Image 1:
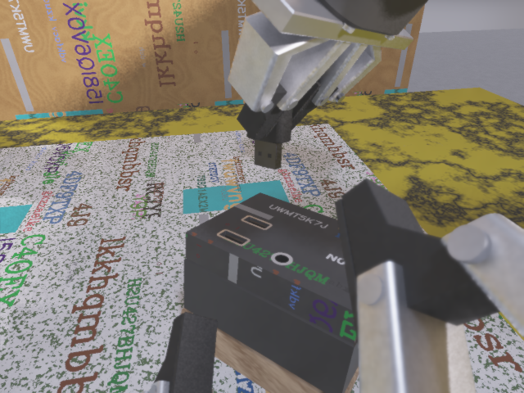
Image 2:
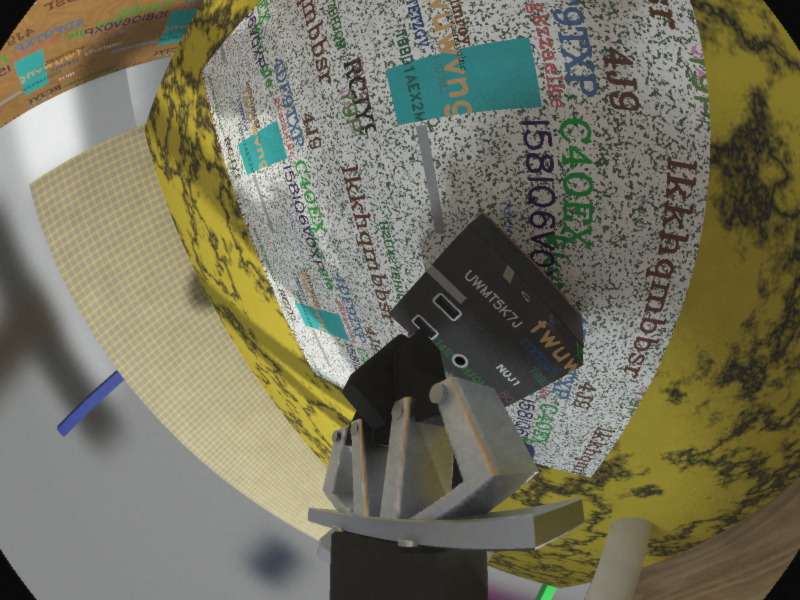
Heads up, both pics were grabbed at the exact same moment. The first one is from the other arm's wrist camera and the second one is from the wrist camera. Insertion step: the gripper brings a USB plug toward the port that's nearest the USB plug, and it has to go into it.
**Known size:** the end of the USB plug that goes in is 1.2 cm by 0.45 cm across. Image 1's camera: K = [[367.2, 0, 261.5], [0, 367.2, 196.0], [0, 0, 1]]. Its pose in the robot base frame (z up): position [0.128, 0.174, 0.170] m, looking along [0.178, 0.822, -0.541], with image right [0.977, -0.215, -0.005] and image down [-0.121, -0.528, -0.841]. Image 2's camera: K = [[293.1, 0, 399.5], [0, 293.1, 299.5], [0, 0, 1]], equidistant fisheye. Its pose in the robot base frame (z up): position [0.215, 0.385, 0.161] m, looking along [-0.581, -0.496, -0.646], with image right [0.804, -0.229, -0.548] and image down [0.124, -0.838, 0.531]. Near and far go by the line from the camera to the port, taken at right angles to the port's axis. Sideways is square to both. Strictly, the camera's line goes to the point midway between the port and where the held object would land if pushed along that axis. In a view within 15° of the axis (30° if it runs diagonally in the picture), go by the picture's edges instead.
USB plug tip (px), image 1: (267, 166)
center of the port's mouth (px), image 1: (256, 222)
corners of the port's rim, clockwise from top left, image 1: (243, 220), (249, 216), (270, 225), (264, 228)
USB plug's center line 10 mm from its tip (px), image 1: (268, 144)
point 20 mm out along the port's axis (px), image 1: (260, 183)
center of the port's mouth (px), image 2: (447, 307)
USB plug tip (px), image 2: (427, 342)
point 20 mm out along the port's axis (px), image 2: (430, 329)
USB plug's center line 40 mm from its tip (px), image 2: (364, 406)
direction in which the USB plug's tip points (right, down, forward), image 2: [0.51, -0.36, 0.78]
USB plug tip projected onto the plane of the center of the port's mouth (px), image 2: (452, 307)
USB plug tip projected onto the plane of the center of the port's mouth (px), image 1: (261, 222)
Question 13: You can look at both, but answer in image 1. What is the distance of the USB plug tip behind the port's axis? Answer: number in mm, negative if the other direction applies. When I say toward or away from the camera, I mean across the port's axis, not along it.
0.7
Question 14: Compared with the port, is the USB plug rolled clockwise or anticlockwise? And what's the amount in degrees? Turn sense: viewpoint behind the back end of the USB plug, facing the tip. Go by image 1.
clockwise, 5°
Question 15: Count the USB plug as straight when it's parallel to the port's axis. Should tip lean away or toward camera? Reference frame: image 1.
away
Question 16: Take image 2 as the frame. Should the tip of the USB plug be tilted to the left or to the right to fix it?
The tip should be tilted to the left.
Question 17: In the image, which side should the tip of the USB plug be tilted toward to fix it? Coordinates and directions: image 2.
Left
